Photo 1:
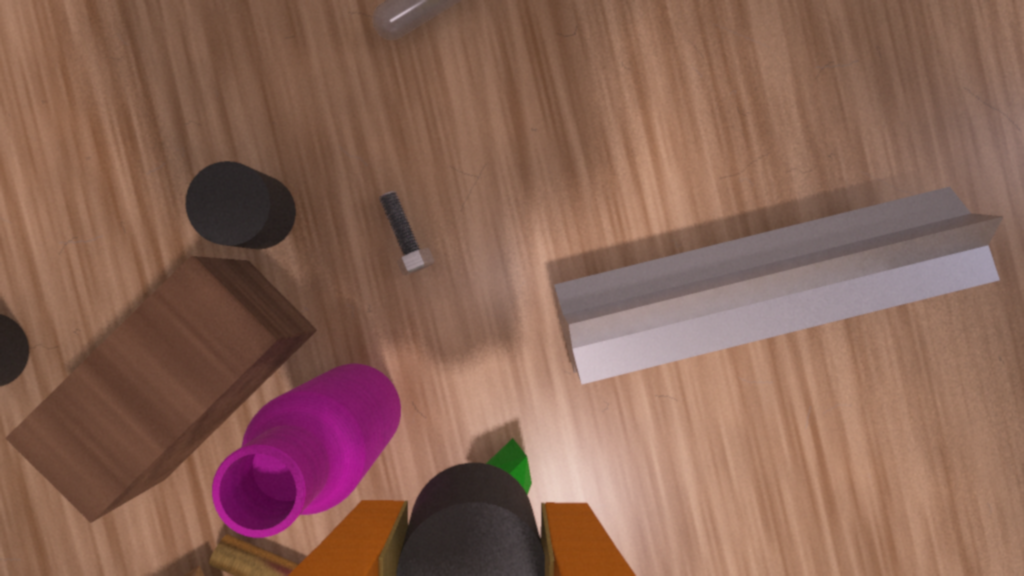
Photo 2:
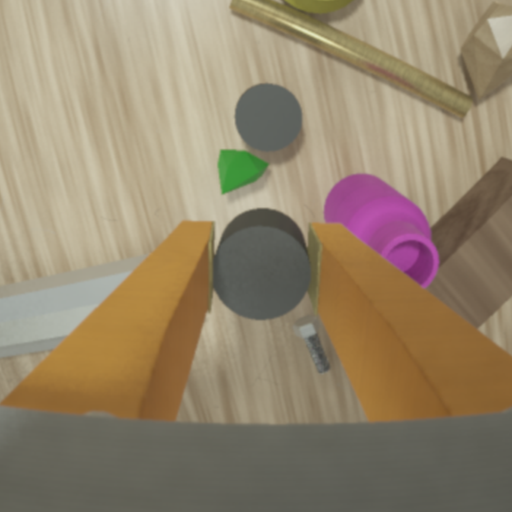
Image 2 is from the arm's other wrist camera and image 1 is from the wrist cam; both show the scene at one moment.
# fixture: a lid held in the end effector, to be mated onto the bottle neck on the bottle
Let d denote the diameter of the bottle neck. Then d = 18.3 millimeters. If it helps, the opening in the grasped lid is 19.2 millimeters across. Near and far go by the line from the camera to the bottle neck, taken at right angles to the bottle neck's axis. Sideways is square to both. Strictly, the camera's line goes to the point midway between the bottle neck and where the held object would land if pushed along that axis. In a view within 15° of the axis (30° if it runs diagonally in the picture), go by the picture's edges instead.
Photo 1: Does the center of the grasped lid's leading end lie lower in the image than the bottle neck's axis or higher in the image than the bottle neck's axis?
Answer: lower
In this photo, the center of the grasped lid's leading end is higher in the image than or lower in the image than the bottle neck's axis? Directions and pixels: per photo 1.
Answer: lower
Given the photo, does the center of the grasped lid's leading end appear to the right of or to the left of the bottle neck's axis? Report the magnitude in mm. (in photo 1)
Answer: 41.8 mm right
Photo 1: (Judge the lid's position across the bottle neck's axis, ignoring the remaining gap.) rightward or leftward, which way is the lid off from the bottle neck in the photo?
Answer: rightward
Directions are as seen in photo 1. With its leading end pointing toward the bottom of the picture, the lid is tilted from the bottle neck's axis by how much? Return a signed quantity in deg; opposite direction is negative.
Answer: 0
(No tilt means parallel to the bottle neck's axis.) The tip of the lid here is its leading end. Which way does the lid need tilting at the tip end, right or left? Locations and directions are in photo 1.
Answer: Right
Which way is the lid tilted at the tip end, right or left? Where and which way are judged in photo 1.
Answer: Left
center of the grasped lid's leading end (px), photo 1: (472, 523)
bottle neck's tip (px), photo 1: (257, 491)
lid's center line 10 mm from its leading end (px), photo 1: (472, 548)
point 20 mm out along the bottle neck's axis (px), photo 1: (200, 540)
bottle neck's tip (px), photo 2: (409, 265)
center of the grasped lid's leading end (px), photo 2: (262, 250)
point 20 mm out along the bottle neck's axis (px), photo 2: (431, 290)
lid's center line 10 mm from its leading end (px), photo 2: (261, 262)
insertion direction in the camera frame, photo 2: [0.03, -0.18, 0.98]
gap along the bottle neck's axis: 1.9 mm
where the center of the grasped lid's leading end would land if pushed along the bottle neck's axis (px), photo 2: (262, 248)
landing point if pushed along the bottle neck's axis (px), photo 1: (473, 518)
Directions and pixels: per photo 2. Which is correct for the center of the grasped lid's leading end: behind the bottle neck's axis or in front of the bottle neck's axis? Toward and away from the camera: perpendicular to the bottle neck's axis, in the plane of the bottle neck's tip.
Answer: in front
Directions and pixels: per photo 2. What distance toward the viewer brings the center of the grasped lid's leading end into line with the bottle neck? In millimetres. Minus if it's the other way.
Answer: -25.6
